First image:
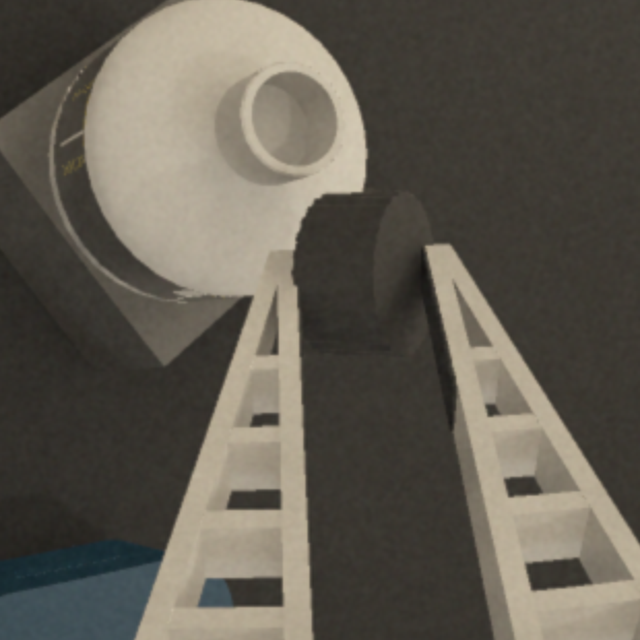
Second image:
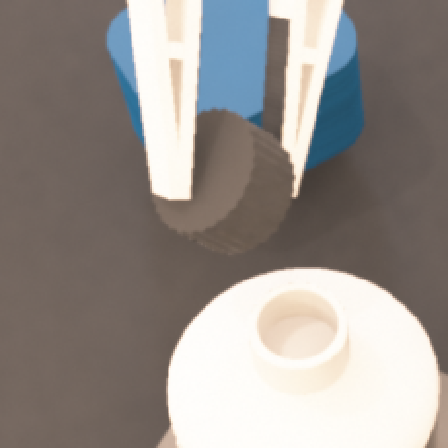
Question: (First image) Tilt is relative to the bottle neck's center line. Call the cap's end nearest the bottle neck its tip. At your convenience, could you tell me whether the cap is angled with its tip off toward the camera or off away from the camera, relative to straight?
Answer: Toward
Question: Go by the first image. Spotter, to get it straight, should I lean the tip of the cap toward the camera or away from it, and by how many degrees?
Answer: Away from the camera, 32.4°
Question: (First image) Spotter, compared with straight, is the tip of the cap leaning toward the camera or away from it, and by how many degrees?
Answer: Toward the camera, 32.4°
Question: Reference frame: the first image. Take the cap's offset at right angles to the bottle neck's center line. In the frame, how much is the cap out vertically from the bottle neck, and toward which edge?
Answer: 27.7 mm, toward the bottom edge
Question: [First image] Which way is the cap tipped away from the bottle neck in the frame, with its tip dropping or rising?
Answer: rising
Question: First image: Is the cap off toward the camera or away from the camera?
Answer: toward the camera
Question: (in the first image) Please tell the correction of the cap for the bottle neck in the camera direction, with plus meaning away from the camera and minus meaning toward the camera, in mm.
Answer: +7.7 mm
